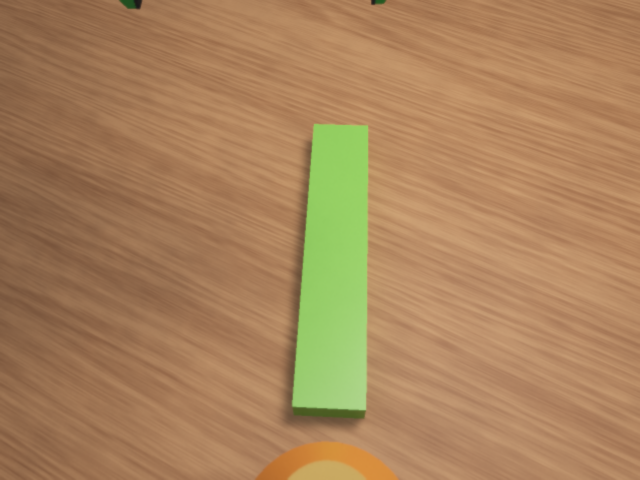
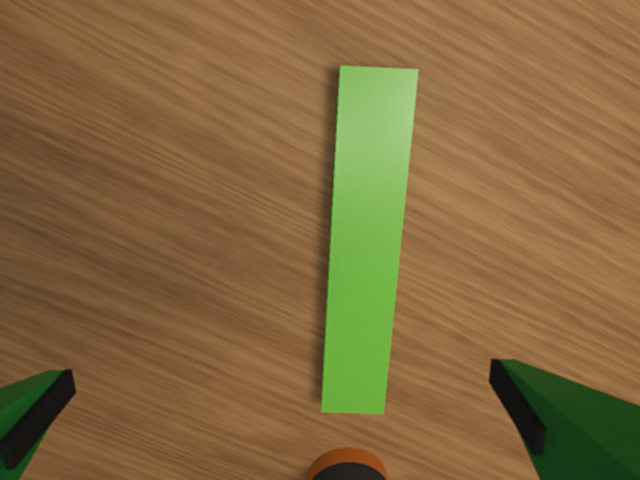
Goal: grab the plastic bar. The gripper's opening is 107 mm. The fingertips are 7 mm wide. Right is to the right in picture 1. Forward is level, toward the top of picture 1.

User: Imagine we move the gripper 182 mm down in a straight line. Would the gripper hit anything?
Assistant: Yes
